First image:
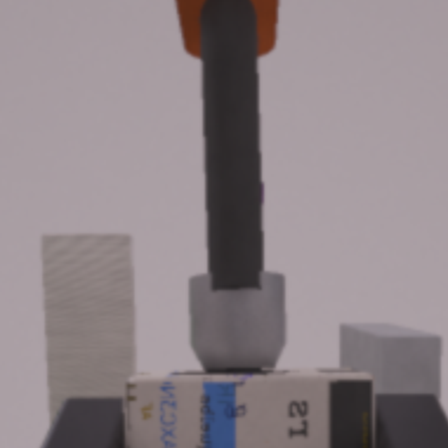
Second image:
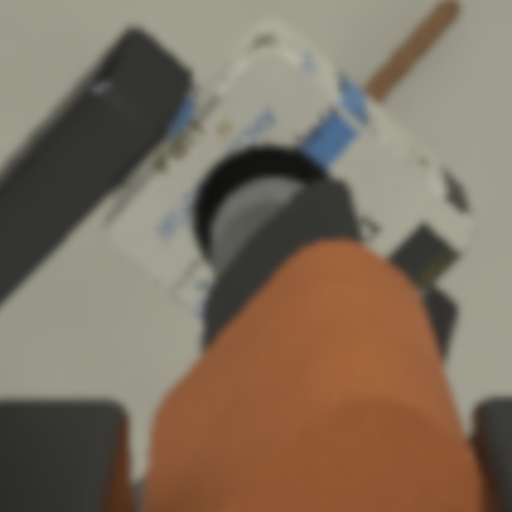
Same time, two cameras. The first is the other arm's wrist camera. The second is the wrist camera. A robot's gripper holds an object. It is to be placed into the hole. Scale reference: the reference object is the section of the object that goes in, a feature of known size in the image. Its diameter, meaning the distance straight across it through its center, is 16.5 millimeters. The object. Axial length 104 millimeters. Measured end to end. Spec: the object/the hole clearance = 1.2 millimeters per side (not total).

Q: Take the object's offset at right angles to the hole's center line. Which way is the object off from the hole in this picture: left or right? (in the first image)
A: right
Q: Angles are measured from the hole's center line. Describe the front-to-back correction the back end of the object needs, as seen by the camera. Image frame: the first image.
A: Leaning toward the camera
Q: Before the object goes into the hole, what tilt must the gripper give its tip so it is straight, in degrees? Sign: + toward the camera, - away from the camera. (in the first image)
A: -4°
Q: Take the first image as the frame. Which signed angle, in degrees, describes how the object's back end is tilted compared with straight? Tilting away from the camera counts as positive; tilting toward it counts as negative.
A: +4°
